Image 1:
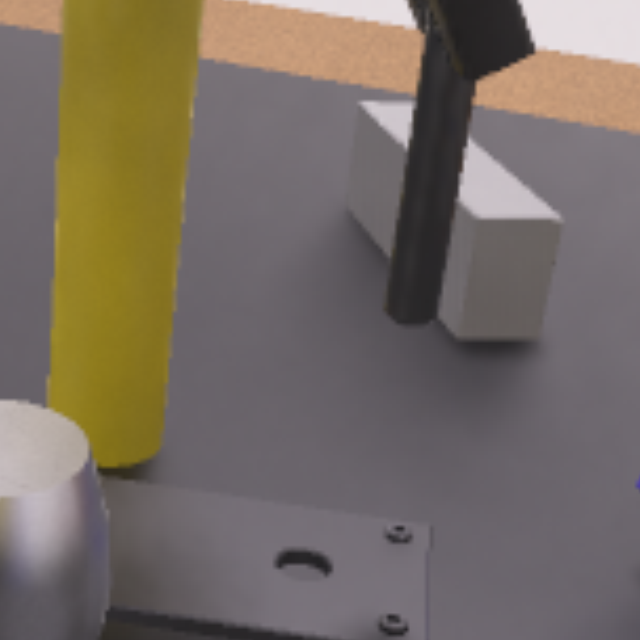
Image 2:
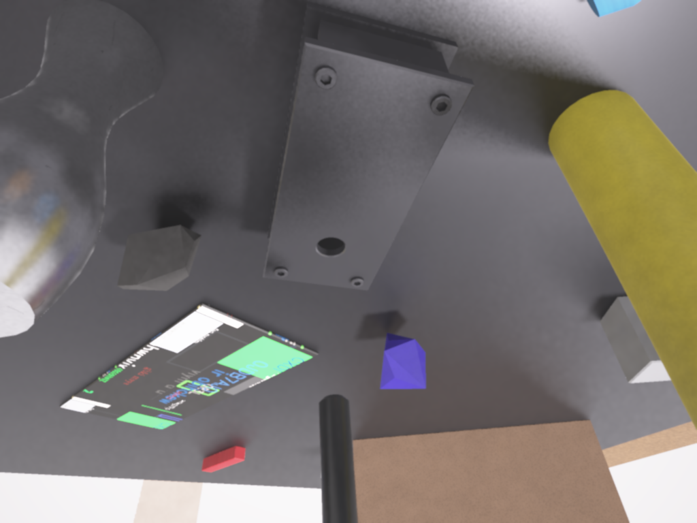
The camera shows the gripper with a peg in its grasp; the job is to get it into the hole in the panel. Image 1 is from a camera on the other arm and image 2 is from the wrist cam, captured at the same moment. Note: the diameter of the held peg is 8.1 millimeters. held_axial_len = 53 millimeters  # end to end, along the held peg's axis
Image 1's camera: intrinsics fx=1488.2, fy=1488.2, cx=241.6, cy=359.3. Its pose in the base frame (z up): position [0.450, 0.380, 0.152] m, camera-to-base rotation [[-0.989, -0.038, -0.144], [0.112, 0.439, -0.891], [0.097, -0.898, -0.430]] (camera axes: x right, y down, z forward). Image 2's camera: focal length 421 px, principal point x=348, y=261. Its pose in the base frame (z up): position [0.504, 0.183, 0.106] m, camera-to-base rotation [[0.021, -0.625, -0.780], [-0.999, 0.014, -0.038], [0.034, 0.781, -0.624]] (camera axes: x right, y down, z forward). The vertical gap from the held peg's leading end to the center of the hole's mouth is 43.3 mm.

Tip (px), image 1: x=409, y=319
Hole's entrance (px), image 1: x=303, y=564
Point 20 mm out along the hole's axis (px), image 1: x=318, y=455
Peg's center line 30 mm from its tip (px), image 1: x=440, y=122
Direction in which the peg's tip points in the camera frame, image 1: [-0.10, 0.91, 0.40]
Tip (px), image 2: x=333, y=398
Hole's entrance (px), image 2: x=330, y=247
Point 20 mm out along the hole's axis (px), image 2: x=331, y=301
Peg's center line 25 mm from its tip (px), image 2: x=339, y=505
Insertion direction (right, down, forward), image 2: [-0.03, -0.78, 0.62]
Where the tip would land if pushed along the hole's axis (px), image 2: x=332, y=269
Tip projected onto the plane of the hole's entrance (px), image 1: x=370, y=564
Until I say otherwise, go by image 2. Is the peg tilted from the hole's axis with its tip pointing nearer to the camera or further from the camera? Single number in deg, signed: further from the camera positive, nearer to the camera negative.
-1
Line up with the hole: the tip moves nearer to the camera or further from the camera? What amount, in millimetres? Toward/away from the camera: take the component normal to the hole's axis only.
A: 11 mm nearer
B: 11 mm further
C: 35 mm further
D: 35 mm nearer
A
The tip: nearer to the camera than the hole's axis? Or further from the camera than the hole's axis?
Further
